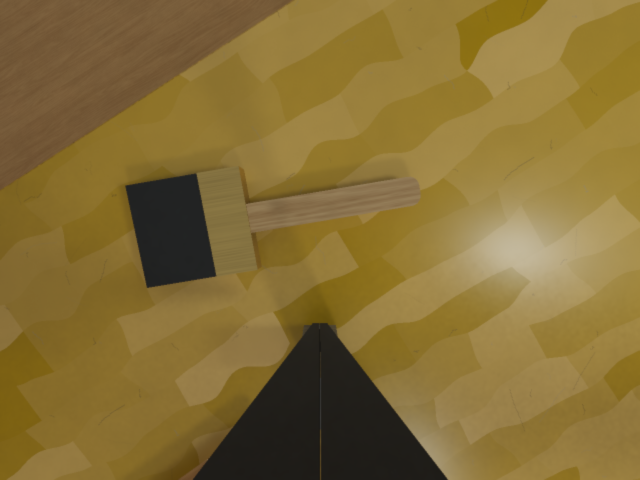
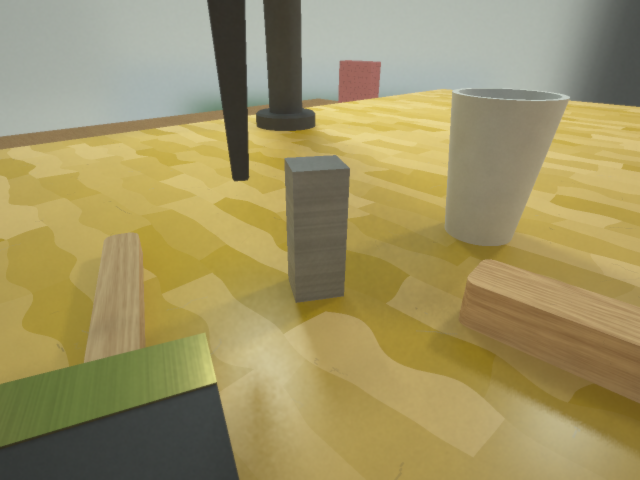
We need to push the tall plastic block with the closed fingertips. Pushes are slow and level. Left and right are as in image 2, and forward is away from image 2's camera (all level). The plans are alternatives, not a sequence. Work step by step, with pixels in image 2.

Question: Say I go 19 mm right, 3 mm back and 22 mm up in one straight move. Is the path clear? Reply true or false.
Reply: Path of the gripper's tip: [240, 179] to [282, 128]
Height above the table: 60 mm to 82 mm
Nothing is in the way.
Answer: true

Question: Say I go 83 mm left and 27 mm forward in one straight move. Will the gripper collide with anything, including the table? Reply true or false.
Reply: Path of the gripper's tip: [240, 179] to [81, 159]
Height above the table: 60 mm to 60 mm
Nothing is in the way.
Answer: false
